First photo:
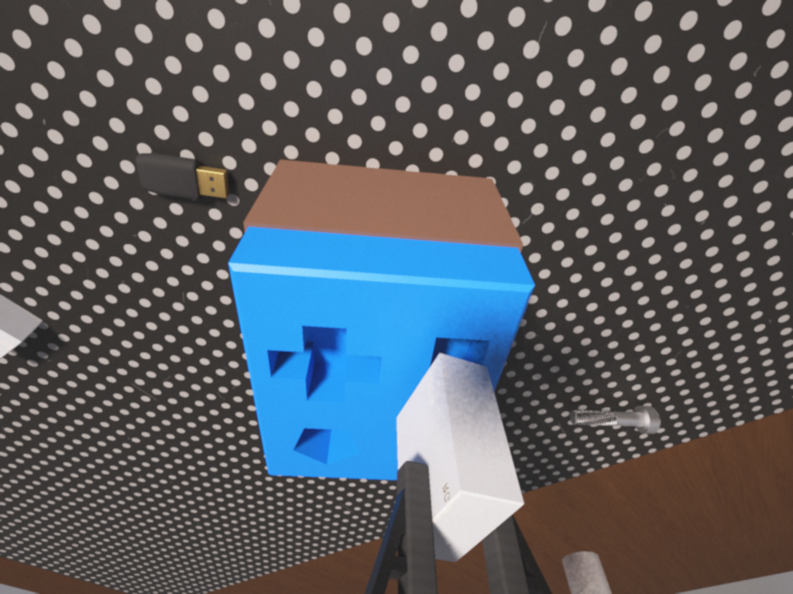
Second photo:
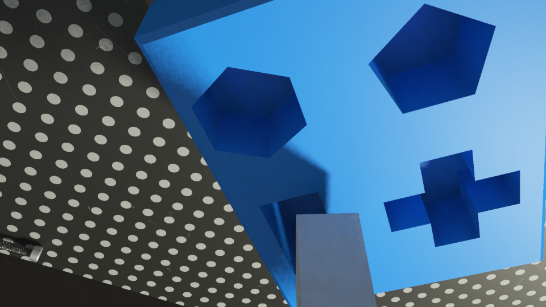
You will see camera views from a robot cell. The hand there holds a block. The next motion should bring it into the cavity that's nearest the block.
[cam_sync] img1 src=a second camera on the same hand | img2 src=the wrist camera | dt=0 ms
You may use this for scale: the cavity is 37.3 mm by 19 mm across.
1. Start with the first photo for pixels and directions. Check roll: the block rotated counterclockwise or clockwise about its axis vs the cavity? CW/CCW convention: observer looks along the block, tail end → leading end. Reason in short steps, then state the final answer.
Across its leading end, its midline runs from (417, 386) to (460, 398)
Matched to the cavity, that would run from (415, 391) to (462, 393)
So it's rolled about 17° clockwise
Final answer: Clockwise
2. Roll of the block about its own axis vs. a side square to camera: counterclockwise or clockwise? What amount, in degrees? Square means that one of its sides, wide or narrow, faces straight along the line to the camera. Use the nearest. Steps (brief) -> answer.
Across its leading end, its midline runs from (417, 386) to (460, 398)
Square to the camera, that would run from (415, 395) to (463, 389)
So it's rolled about 31° clockwise
Final answer: Clockwise, 31°
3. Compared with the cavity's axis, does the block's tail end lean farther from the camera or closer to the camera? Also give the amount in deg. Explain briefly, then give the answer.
If it were straight, the block would be seen about 52° from end-on
It's seen about 50° from end-on
Its tail end leans 52 - 50 = 2° closer to the camera, so its leading end points farther from the camera
Final answer: Closer, 2°
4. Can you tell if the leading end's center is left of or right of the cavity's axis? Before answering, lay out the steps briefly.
Leading end at (439, 392), cavity at (453, 374)
Gap along the axis ≈ 8.0 mm
Pushed straight in, it lands at (437, 375)
Its miss has a component of 16.0 px left
Scale that way ≈ 2.7 px/mm
Offset = 16.0 / 2.7 = 5.9 mm
Final answer: Left
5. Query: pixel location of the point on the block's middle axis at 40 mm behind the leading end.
(454, 504)
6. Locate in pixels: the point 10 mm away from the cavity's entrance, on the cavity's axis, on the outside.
(456, 396)
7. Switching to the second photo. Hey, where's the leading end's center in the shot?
(324, 250)
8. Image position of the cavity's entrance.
(305, 236)
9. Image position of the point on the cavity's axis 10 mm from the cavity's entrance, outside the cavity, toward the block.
(307, 261)
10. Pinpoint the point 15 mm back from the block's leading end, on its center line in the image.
(329, 293)
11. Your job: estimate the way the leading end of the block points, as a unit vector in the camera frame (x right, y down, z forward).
[-0.01, -0.66, 0.75]
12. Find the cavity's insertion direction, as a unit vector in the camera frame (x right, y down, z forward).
[-0.01, -0.64, 0.77]
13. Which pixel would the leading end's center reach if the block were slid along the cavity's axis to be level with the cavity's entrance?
(321, 231)
